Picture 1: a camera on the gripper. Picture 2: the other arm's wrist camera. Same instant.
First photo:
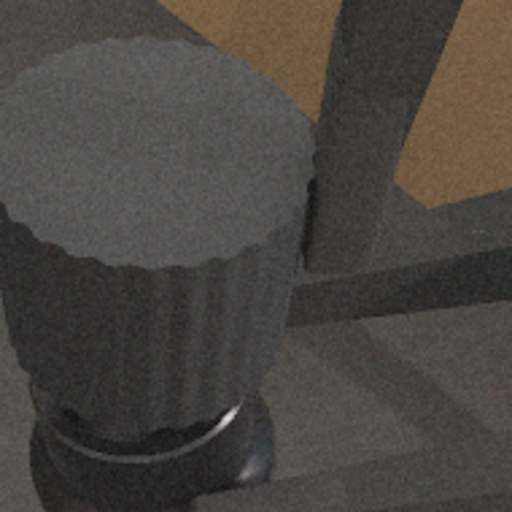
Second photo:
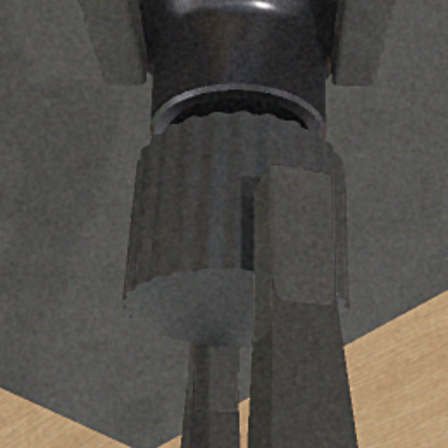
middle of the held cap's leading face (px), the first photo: (146,319)
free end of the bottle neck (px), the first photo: (138,363)
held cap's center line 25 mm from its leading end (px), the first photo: (148,172)
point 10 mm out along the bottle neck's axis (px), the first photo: (131,320)
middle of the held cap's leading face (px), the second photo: (241,180)
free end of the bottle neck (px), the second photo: (238,140)
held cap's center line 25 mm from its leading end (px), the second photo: (236,295)
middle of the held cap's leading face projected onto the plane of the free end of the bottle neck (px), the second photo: (241,135)
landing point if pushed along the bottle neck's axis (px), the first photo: (152,363)

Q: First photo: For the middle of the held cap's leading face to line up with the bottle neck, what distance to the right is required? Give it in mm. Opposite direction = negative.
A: -2.2

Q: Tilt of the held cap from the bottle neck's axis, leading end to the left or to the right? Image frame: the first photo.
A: left

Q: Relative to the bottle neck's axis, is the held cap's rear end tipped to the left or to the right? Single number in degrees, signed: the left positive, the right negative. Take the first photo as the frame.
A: -7

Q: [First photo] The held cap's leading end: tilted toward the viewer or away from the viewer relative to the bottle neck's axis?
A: toward

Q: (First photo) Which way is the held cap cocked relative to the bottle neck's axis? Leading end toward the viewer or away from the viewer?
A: toward

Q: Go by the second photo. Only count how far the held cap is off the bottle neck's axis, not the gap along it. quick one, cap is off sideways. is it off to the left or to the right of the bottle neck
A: to the right
